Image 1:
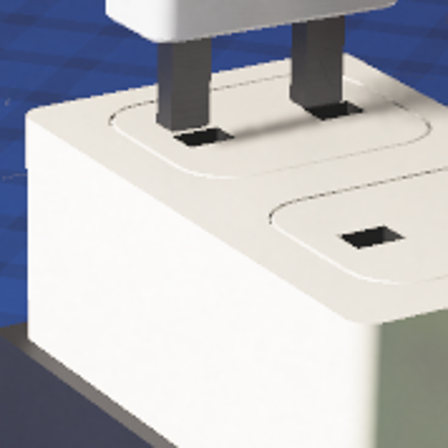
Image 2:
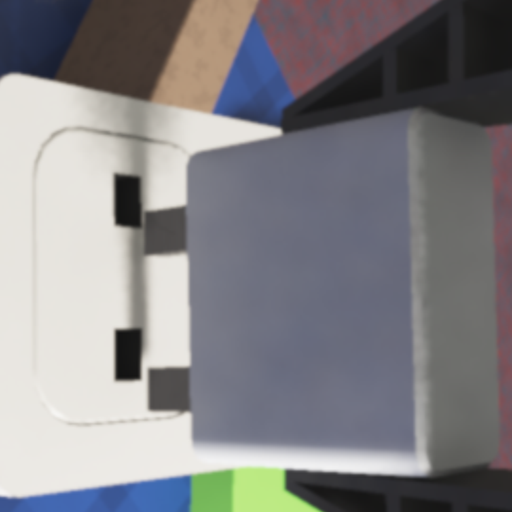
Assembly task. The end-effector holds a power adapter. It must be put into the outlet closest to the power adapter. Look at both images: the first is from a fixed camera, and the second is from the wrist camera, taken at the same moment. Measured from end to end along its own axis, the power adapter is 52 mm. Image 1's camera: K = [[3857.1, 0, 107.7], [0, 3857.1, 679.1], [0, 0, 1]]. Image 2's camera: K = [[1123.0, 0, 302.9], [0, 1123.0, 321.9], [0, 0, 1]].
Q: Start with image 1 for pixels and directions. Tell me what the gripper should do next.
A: Move the power adapter 2.9 mm to the right and 4.5 mm away from the viewer. Then slide it straight in.
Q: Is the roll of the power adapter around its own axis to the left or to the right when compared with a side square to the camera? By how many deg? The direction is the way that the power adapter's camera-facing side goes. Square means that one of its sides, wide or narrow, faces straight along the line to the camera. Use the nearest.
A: right, 32°
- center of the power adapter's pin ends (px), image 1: (249, 115)
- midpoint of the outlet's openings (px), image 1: (270, 123)
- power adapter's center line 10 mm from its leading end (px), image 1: (251, 46)
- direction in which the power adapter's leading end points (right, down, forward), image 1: [-0.01, 0.89, 0.45]
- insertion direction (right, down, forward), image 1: [0.00, 0.88, 0.48]
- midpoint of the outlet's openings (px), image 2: (128, 278)
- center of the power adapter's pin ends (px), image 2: (153, 311)
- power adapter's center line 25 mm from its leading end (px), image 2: (284, 303)
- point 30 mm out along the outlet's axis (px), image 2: (286, 268)
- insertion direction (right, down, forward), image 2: [-0.77, 0.01, 0.64]
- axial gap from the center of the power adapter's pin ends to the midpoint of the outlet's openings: 2.9 mm
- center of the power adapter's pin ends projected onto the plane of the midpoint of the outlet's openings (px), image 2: (140, 312)
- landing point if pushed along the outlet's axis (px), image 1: (249, 134)
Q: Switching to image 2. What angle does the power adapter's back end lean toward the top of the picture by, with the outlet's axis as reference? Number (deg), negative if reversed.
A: 1
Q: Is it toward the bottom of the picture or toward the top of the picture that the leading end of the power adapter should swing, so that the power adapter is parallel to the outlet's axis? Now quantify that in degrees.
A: up, 1°
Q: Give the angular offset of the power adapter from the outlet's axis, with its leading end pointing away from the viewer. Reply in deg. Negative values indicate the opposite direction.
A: 1
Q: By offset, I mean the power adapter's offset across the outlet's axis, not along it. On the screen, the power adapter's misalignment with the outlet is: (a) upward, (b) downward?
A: (b) downward
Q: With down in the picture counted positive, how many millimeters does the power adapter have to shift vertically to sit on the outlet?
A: -4.9 mm
